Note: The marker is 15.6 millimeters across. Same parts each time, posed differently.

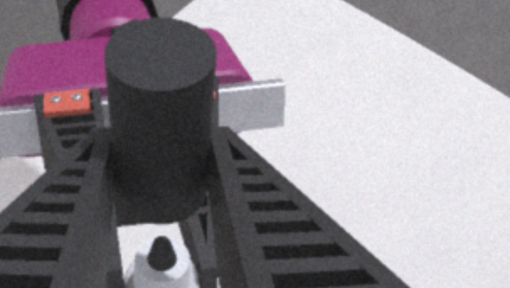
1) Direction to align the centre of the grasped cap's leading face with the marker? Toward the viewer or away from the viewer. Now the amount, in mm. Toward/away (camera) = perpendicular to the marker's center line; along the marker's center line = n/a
0 mm
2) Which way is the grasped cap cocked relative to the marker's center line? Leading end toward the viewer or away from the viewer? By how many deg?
Away, 1 degree
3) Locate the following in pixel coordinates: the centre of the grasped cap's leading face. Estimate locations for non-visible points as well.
(161, 188)
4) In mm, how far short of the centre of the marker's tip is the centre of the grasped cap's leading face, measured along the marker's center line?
23 mm

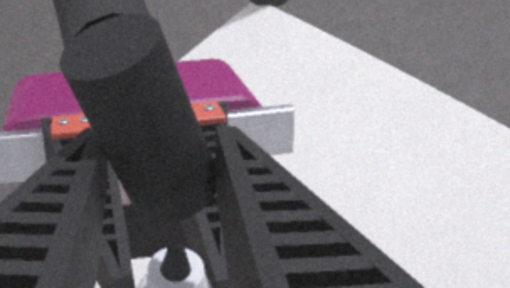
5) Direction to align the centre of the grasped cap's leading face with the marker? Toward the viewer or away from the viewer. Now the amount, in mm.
Toward, 2 mm
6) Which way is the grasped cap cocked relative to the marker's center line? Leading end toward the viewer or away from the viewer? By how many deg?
0 degrees
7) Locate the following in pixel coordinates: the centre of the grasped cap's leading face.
(175, 188)
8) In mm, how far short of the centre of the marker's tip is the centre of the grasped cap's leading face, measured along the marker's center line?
20 mm

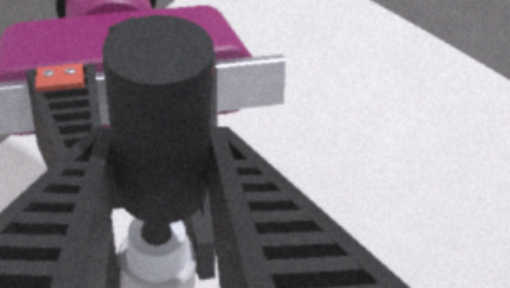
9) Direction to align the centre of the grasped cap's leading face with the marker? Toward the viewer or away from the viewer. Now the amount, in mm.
Away, 1 mm
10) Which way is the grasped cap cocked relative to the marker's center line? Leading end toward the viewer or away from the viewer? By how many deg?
Toward, 2 degrees
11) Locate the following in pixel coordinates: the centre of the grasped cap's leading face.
(161, 188)
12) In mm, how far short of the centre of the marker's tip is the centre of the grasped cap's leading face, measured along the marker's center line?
12 mm

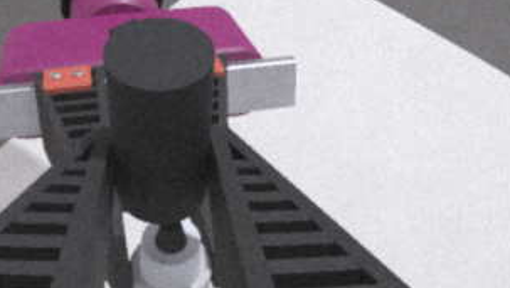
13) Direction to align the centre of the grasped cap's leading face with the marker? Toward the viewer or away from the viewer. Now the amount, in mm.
Toward, 3 mm
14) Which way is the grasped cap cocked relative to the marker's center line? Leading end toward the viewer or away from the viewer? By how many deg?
0 degrees
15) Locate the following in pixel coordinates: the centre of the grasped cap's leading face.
(161, 188)
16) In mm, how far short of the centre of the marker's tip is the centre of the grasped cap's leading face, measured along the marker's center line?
9 mm

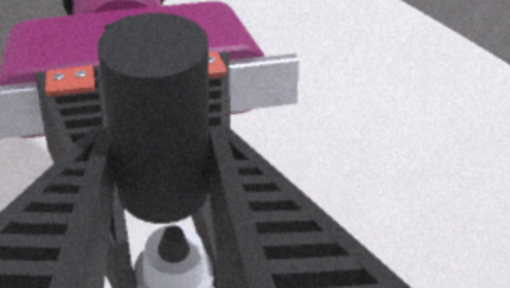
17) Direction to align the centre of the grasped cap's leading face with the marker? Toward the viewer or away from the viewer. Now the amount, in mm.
Toward, 4 mm
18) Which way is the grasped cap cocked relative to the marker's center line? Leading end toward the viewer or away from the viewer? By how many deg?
Toward, 6 degrees
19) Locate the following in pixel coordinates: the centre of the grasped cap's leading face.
(163, 189)
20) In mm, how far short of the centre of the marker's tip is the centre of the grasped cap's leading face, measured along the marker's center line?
12 mm

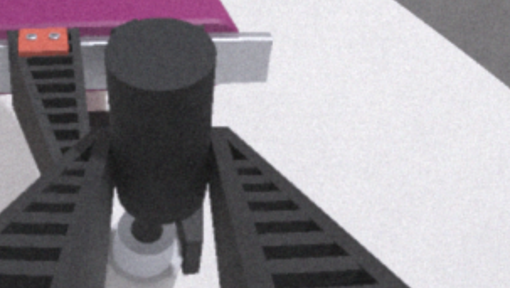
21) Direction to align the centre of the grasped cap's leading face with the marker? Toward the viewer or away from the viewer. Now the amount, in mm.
Toward, 2 mm
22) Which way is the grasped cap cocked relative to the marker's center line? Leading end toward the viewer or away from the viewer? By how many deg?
Toward, 5 degrees
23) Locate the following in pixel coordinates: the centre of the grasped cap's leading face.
(161, 188)
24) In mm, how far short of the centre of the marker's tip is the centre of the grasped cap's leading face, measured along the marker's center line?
9 mm

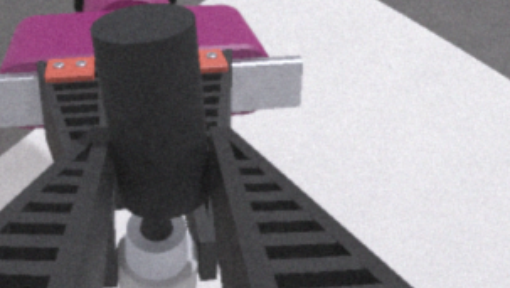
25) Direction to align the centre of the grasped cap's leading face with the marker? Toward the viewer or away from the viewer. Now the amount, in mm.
0 mm
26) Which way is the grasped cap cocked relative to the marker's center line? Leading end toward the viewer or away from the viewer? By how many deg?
Toward, 16 degrees
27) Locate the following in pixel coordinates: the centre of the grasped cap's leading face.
(165, 191)
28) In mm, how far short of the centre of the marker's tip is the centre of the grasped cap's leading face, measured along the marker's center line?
6 mm
